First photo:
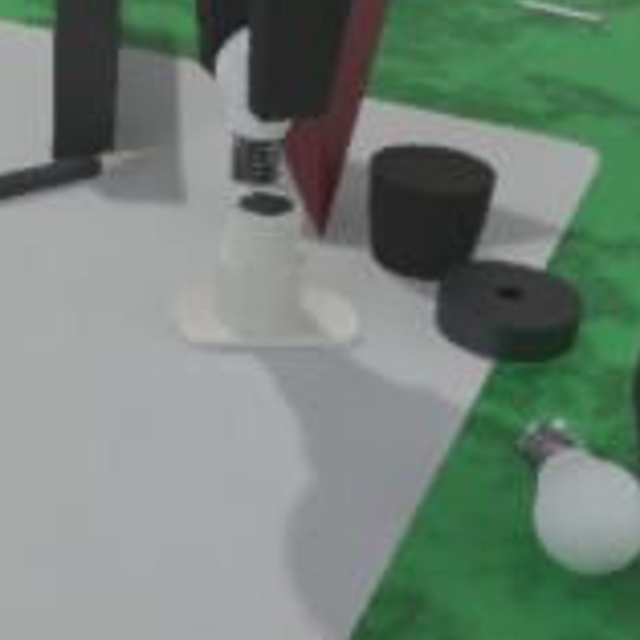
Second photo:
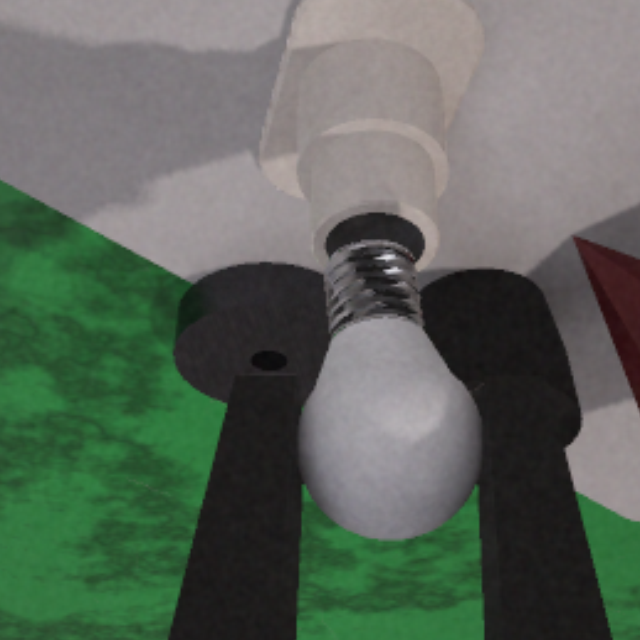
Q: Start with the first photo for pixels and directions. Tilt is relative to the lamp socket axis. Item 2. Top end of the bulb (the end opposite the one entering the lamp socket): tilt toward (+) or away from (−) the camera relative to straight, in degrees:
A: -5.2°
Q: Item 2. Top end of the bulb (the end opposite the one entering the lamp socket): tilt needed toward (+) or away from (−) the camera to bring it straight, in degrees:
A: 5.2°
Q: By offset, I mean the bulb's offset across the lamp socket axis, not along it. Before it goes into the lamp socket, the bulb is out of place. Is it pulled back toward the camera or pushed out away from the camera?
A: Pulled back
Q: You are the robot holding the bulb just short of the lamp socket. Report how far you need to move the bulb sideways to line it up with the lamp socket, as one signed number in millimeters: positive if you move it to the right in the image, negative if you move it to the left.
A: +3 mm
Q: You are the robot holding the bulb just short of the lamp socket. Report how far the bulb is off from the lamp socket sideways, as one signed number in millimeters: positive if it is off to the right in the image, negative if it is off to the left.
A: -3 mm
